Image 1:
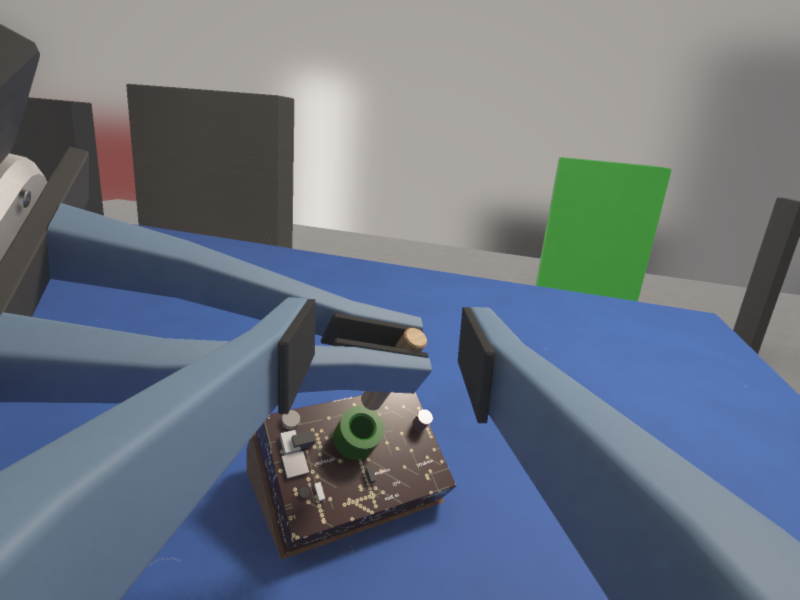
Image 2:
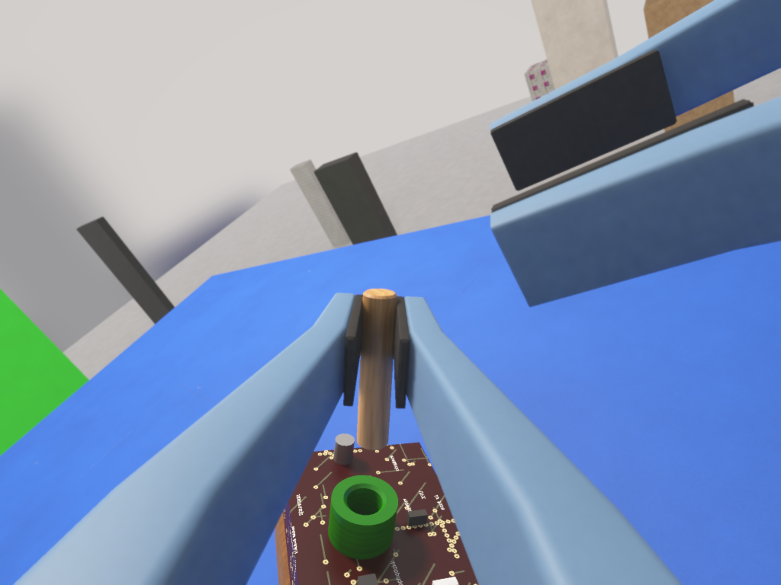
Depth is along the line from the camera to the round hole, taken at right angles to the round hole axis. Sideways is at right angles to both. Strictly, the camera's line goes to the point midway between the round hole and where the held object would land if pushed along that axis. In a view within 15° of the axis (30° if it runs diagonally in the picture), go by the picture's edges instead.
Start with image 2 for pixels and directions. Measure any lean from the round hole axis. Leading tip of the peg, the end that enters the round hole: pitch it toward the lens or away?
Away
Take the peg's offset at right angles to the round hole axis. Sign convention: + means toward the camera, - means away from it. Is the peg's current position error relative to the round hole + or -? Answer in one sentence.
The error is +.
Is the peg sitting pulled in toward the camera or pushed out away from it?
Pulled in toward the camera, 3 mm.
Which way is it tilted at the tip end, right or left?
right
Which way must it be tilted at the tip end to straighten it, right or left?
left
